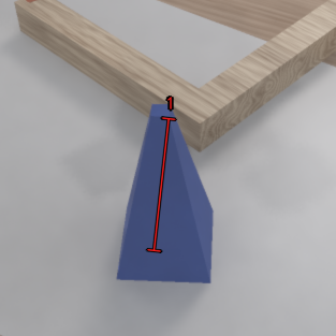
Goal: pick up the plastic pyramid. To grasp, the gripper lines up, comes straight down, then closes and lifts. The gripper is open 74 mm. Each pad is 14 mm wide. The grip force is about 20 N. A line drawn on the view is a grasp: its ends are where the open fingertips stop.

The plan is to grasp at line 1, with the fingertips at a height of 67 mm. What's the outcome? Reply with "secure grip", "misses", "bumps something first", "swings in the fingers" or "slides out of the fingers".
secure grip
